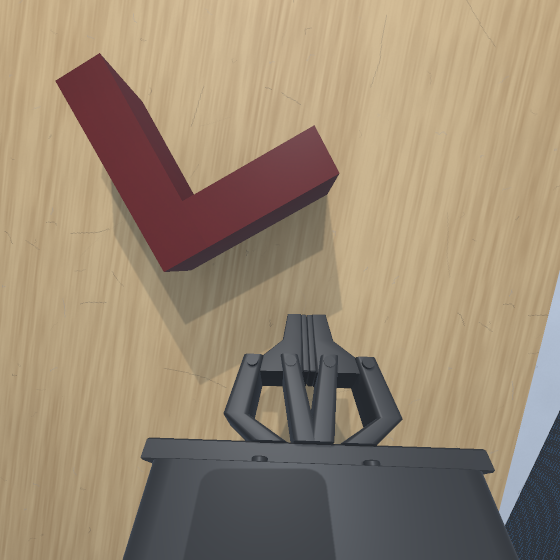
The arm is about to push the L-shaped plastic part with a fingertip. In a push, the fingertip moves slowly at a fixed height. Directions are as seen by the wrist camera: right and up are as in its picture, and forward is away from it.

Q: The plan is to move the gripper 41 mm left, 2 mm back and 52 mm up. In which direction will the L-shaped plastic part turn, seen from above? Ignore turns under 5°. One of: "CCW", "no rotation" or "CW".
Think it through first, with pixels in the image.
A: The push goes from (305, 323) to (220, 216).
In the image, it goes mostly up.
The center of mass is at (197, 185).
The push's line passes through the center of mass.
Pushing up, through the center of mass, slides it with almost no turn.
Answer: no rotation

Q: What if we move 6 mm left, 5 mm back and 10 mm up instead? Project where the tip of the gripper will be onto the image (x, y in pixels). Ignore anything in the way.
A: (292, 304)

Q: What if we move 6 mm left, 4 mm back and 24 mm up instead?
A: (294, 275)
